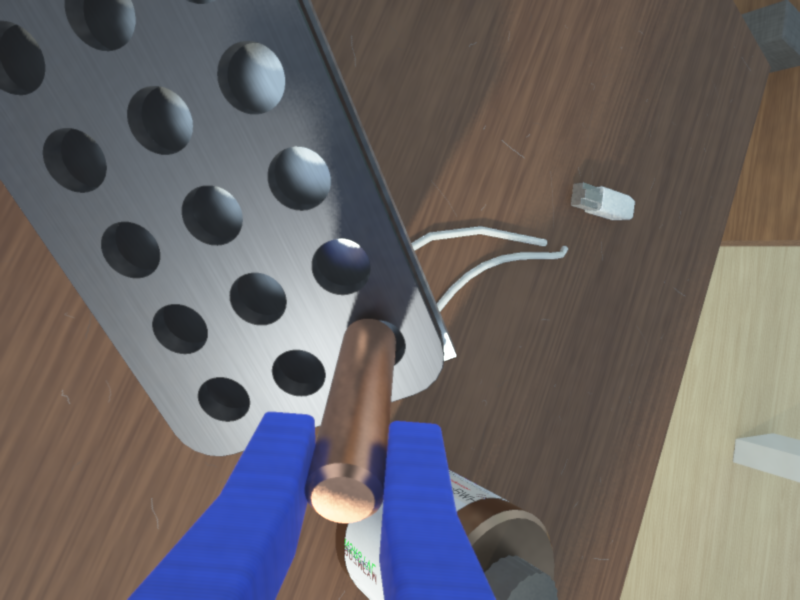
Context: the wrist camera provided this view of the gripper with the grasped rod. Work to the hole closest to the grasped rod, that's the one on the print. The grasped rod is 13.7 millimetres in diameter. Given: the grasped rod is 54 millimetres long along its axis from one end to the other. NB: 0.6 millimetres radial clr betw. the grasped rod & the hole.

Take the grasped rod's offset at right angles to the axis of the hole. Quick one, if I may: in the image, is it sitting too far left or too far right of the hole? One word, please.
left
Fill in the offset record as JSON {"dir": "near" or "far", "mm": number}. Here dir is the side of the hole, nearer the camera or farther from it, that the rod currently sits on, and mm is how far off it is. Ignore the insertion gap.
{"dir": "near", "mm": 2.4}
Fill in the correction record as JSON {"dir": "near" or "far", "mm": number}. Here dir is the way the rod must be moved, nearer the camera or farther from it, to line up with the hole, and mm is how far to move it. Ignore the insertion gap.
{"dir": "far", "mm": 2.4}
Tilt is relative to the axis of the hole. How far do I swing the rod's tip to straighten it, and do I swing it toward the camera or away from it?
3.3°, away from the camera
